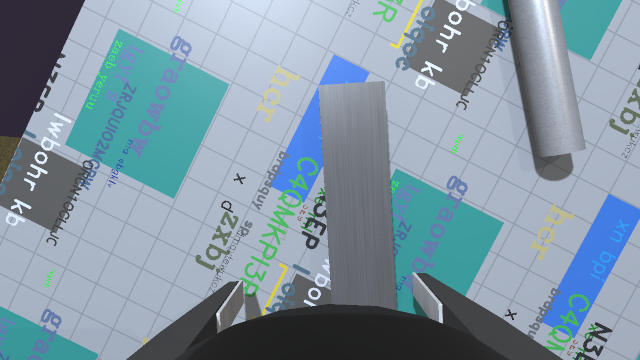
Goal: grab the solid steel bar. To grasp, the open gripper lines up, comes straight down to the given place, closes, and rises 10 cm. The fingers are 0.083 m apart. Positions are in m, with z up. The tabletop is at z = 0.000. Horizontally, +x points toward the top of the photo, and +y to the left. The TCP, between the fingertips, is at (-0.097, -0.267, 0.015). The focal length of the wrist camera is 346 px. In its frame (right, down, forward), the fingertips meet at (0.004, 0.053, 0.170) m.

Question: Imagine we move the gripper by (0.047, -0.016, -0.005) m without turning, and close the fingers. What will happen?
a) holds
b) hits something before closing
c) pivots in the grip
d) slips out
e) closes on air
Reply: a
